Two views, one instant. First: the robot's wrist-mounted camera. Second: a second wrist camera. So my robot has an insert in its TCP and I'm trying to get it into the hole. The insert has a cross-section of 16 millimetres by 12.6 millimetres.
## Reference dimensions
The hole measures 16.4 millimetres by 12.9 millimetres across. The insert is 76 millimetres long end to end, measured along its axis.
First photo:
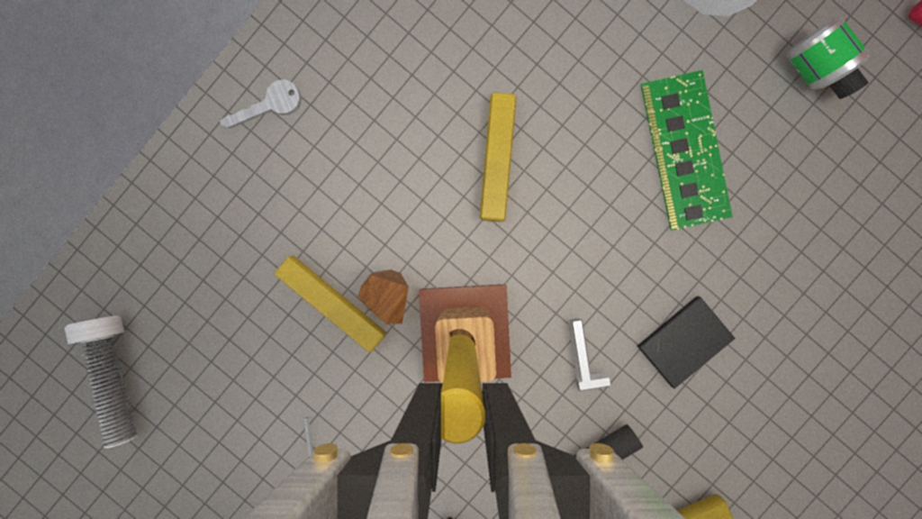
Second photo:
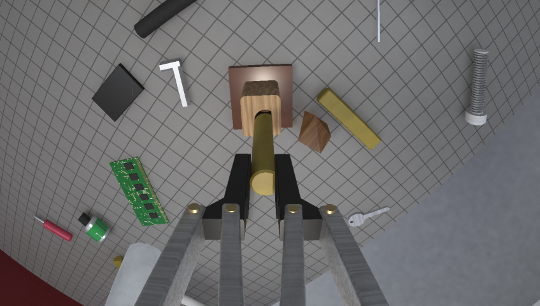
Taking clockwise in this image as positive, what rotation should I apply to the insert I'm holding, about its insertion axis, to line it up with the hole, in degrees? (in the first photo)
-3°

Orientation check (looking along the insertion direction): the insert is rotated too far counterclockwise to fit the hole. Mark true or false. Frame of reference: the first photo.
False

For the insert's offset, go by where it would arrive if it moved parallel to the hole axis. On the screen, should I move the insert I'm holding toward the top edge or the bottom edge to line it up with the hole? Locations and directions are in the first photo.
top
